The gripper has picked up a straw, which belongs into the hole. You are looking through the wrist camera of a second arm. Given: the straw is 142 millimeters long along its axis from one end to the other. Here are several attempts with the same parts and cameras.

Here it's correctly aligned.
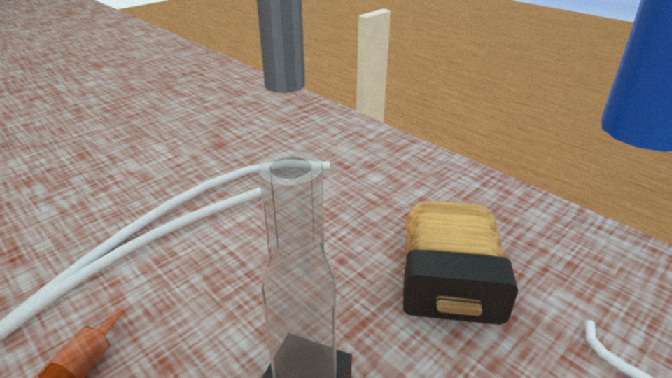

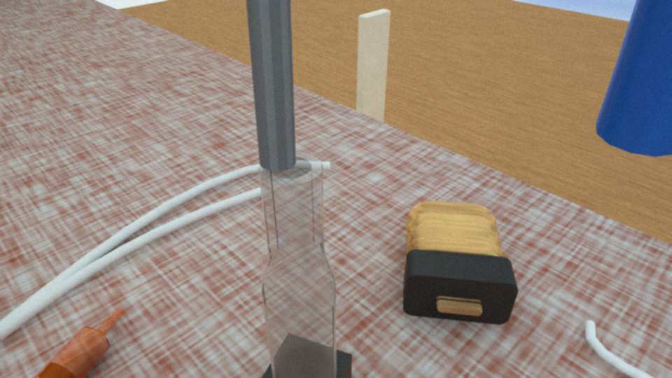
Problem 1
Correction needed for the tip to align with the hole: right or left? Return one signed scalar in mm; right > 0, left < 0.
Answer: 4

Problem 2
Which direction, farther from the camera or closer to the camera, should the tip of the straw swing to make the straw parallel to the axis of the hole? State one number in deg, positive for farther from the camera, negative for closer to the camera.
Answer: 2

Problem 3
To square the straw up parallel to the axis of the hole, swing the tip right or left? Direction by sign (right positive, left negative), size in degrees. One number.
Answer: 1

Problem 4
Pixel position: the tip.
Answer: (277,161)

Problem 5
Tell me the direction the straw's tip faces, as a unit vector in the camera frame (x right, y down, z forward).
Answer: [-0.02, 0.84, 0.55]

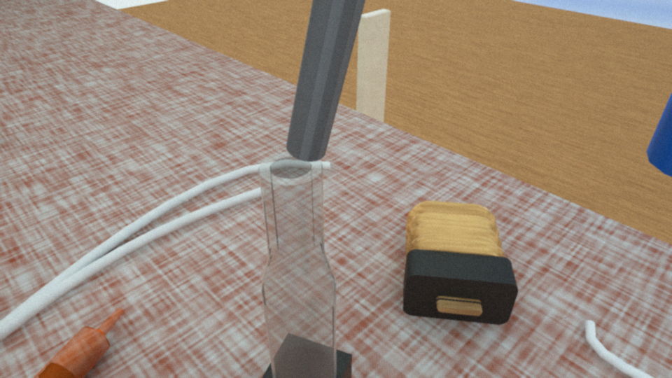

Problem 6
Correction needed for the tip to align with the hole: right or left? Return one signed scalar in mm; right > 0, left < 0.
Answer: -4

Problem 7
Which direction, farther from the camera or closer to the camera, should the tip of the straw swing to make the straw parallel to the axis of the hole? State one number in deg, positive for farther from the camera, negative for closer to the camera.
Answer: -10

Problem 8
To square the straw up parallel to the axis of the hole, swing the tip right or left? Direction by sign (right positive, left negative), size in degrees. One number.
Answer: 12

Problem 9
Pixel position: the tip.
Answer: (306,148)

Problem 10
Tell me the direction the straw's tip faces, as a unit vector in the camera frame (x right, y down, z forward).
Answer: [-0.22, 0.71, 0.67]

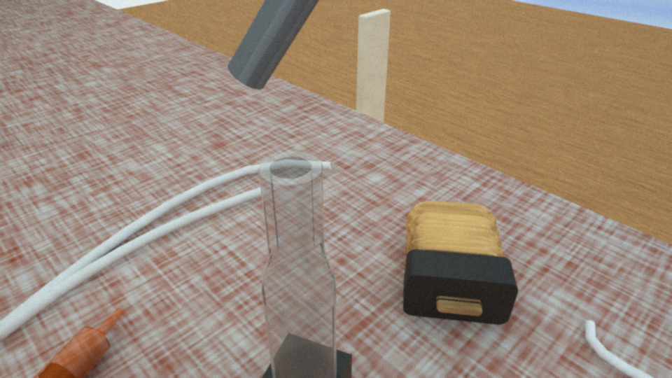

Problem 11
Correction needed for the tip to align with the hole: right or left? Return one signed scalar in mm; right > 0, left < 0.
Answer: 10

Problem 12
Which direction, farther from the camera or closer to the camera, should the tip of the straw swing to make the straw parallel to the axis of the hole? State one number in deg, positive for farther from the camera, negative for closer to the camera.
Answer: -7

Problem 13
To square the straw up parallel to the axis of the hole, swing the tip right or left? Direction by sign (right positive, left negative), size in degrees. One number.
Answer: 34

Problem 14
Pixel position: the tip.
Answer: (246,75)

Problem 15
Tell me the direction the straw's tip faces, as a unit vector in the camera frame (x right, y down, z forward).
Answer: [-0.57, 0.67, 0.48]

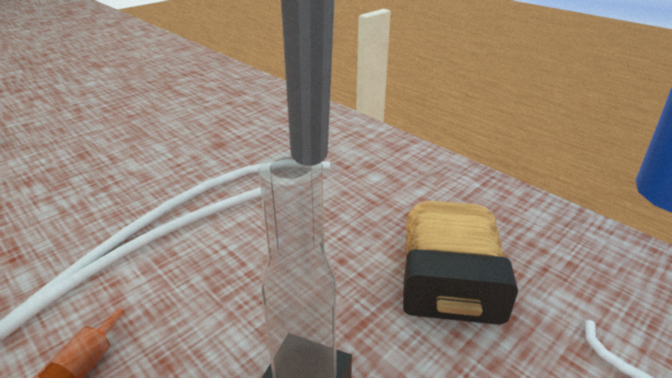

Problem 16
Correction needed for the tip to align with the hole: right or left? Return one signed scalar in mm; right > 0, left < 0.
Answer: -5

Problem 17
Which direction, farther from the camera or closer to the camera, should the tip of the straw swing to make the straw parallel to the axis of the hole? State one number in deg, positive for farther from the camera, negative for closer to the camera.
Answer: -22

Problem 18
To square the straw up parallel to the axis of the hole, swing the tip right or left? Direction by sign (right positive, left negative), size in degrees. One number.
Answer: 1

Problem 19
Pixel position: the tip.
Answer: (309,150)

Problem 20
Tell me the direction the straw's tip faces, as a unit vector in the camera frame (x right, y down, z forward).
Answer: [-0.04, 0.55, 0.83]

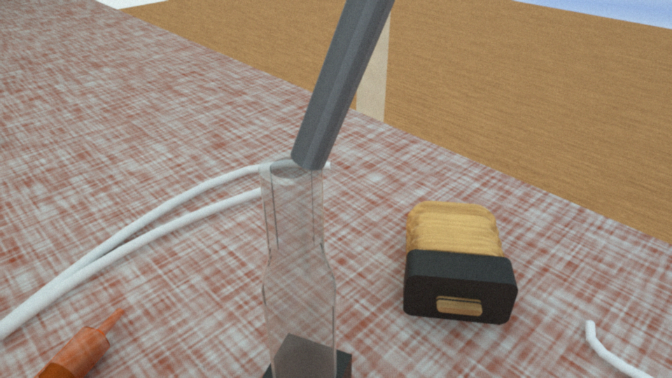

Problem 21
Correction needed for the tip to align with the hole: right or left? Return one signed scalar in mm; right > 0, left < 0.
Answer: -5

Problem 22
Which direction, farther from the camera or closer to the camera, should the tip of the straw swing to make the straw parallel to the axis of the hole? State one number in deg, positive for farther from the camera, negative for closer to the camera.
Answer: -5

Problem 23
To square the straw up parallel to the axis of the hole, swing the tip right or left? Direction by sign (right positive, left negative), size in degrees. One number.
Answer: 20

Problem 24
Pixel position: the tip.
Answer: (307,158)

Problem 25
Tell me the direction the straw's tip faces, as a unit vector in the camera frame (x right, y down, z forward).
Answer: [-0.34, 0.74, 0.58]

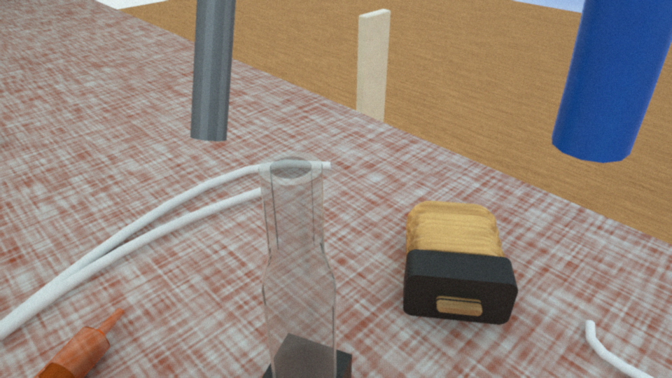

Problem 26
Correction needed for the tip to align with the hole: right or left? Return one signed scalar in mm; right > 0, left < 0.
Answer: 22

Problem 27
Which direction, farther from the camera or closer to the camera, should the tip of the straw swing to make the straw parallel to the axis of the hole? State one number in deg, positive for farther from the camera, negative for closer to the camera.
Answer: 20

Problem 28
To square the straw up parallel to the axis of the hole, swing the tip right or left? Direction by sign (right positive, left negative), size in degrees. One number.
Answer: 11

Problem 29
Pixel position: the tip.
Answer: (208,138)

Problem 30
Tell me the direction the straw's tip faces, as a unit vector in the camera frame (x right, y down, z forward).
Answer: [-0.12, 0.97, 0.23]

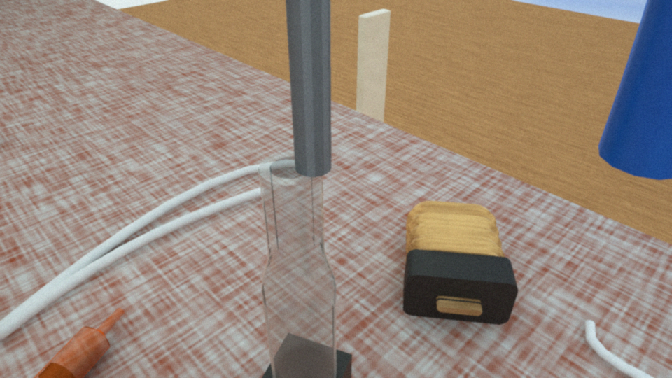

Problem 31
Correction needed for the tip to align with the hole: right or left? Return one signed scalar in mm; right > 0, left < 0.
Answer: -6

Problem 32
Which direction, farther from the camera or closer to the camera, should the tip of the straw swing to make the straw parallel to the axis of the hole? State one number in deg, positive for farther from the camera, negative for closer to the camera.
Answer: 1

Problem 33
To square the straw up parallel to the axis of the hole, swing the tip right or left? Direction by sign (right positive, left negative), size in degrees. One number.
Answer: 0

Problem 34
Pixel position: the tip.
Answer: (313,167)

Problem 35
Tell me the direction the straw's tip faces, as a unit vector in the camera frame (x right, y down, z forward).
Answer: [0.00, 0.83, 0.56]
